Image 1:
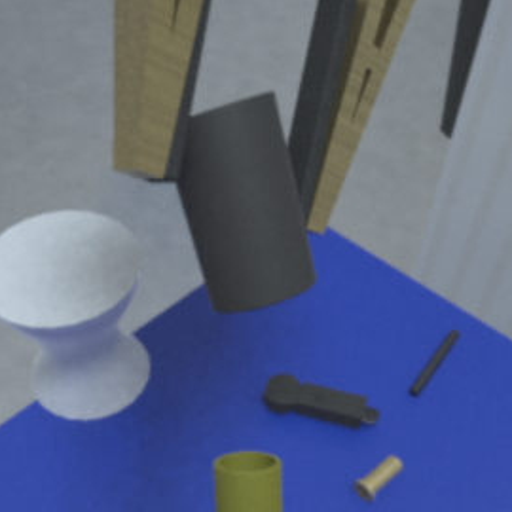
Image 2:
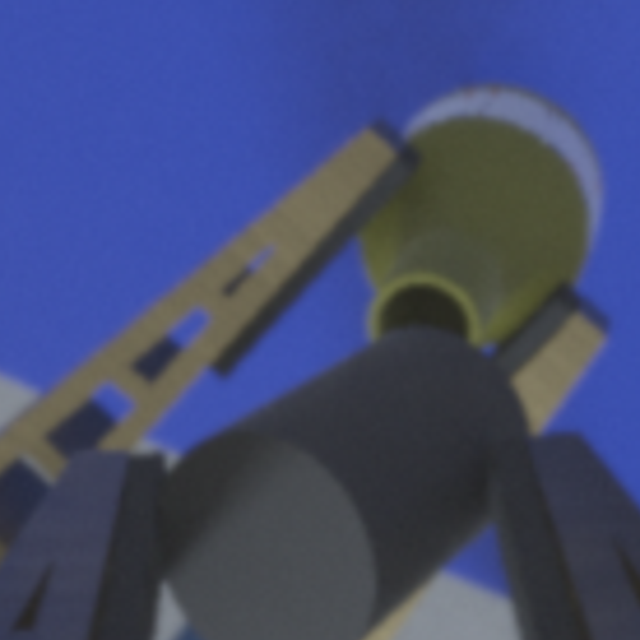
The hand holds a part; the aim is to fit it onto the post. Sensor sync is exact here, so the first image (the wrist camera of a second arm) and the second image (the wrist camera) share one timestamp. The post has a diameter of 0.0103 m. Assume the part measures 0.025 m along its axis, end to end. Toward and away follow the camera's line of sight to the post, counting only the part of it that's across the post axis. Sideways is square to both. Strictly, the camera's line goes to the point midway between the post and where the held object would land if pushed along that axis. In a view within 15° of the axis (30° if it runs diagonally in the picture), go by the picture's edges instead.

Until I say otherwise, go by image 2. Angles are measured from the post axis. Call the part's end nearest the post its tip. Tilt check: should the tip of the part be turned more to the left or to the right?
left

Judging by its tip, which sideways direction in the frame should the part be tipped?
Left

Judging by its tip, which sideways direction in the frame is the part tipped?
Right

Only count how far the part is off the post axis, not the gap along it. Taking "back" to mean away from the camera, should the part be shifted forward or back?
back

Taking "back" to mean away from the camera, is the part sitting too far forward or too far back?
too far forward

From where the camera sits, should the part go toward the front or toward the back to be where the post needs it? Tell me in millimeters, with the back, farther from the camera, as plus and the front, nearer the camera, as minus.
+2.8 mm

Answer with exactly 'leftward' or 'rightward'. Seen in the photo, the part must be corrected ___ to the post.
leftward
